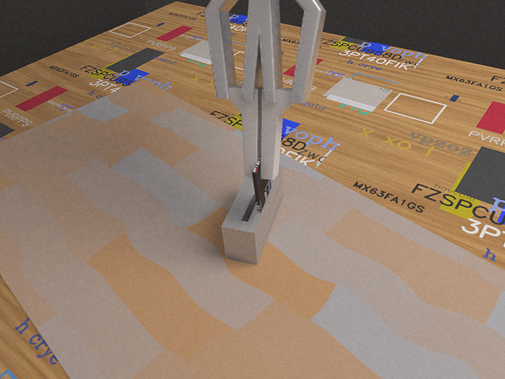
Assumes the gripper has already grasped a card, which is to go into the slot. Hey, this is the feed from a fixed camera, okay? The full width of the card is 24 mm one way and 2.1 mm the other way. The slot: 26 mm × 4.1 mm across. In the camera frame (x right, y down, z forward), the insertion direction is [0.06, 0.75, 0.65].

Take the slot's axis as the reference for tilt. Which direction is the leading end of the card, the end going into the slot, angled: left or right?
right
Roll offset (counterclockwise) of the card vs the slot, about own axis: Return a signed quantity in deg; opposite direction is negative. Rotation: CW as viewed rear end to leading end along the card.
0
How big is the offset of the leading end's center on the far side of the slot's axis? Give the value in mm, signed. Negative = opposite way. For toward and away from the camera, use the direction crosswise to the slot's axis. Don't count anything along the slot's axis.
-5.6
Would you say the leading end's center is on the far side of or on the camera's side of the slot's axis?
camera's side
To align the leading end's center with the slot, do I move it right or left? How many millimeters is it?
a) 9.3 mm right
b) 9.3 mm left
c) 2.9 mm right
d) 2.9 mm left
b
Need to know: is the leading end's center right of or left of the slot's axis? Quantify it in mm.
9.3 mm right
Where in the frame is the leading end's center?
(264, 200)
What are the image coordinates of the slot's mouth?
(250, 206)
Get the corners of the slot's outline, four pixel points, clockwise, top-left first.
(253, 193), (259, 194), (247, 221), (241, 219)
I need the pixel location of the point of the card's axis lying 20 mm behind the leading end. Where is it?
(261, 175)
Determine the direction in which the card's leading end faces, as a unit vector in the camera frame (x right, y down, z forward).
[0.11, 0.75, 0.65]
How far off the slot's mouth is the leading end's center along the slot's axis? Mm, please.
10.0 mm
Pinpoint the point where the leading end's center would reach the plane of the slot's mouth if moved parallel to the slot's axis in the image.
(265, 211)
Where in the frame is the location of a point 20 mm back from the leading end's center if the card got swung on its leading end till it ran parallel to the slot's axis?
(263, 175)
